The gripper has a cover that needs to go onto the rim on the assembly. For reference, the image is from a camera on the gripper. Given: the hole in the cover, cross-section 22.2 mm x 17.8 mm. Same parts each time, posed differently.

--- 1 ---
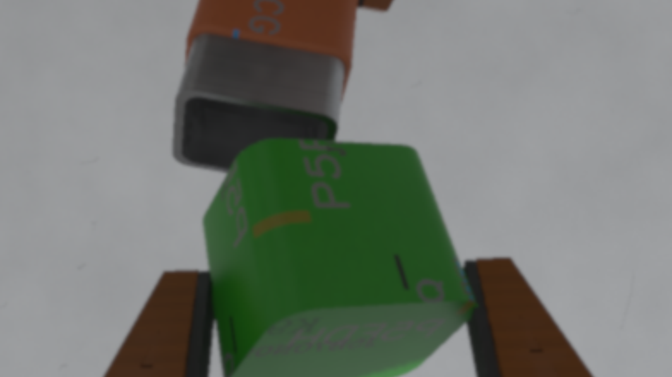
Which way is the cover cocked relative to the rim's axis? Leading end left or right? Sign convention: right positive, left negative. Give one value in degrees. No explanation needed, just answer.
-19

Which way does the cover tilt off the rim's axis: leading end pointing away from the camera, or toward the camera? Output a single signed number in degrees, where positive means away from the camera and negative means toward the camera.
0

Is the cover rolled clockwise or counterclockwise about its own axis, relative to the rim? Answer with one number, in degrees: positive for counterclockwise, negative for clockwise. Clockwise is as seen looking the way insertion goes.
-14

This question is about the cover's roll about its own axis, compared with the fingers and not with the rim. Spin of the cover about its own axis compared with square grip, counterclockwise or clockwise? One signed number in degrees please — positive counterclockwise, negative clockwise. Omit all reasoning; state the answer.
-26
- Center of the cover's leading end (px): [311, 187]
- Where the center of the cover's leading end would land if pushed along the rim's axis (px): [315, 150]

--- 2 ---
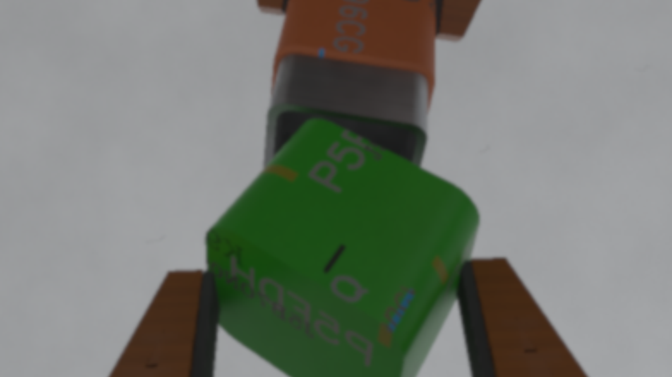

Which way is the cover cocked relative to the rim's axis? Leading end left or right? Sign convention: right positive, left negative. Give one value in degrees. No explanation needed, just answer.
25

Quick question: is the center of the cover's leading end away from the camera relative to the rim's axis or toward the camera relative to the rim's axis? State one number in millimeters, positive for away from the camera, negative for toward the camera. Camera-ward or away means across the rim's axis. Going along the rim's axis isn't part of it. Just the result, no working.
0.2

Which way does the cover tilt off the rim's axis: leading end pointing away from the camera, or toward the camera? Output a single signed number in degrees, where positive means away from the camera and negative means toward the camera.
1

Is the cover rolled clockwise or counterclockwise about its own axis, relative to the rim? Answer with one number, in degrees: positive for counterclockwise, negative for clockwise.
2

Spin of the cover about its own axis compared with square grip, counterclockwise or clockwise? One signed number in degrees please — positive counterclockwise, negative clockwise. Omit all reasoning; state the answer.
-6
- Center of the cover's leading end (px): [381, 205]
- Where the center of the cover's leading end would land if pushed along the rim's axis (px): [384, 164]

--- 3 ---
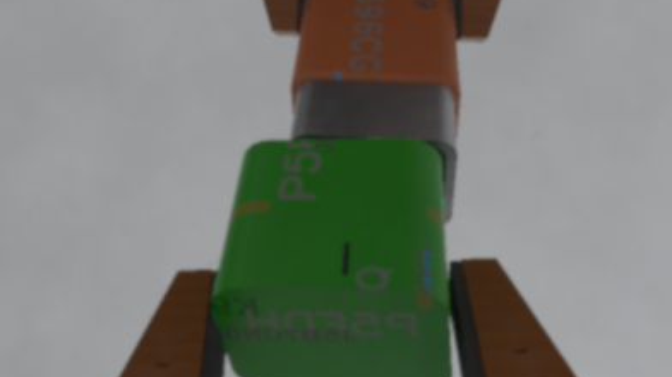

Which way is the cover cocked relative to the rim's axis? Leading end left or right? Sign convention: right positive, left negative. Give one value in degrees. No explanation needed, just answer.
0

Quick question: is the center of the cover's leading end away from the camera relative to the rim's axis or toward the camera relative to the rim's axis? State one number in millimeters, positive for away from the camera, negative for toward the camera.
0.3

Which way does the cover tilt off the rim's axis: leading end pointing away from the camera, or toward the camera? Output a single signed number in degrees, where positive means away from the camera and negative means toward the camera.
0

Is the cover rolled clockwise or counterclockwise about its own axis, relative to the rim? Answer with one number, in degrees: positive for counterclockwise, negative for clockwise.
5

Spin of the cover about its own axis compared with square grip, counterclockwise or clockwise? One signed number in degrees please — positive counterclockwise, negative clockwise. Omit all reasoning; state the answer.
5
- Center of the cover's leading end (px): [345, 191]
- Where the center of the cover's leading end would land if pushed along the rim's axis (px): [346, 182]
